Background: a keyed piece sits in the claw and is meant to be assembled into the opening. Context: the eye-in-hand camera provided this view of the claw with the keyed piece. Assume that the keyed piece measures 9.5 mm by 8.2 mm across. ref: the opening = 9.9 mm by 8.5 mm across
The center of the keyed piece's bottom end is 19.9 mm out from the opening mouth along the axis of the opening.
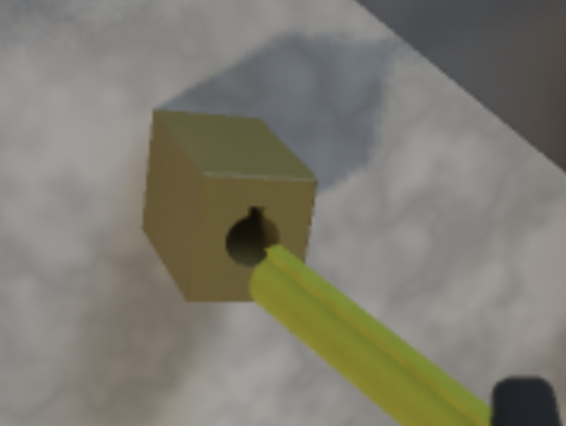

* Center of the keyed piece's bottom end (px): [275, 280]
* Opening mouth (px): [253, 241]
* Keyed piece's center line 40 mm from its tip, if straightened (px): [382, 423]
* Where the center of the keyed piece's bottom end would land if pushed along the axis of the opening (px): [234, 226]
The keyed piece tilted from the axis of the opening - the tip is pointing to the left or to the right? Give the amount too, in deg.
Left, 12°
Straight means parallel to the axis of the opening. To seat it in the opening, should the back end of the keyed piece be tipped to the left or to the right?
left
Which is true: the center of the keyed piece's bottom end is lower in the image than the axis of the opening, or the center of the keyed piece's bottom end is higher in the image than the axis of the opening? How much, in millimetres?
Higher, 3 mm
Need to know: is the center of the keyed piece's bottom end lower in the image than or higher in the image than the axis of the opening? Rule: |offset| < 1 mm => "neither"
Higher
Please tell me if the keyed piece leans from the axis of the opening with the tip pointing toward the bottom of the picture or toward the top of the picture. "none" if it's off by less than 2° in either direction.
Up
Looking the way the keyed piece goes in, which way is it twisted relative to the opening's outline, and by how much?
Counterclockwise, 13°
